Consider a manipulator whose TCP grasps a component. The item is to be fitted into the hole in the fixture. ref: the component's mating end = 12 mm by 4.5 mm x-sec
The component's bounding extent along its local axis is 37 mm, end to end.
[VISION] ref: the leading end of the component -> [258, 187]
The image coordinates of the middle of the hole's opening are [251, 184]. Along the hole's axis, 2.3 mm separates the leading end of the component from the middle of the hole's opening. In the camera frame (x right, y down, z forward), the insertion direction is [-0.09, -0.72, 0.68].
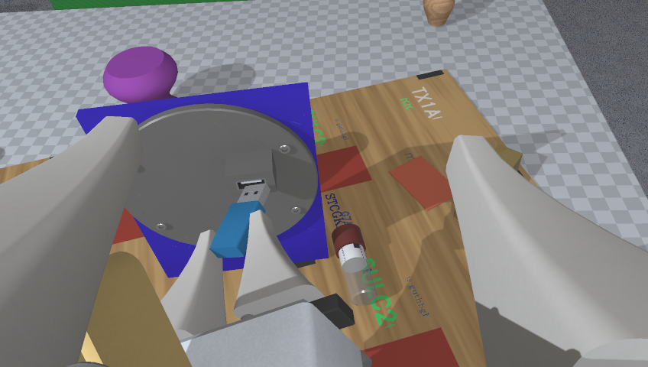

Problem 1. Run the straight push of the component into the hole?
No. Swing the component's tail end 21° right and 4° to the near side, pivoting on its tip. Turn it 21° clockwise, as seen from its tail end. Move the component 3.0 mm left. Then guide it straight in.
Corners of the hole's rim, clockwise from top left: [237, 182], [263, 179], [265, 186], [239, 189]
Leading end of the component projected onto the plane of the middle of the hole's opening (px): [258, 184]
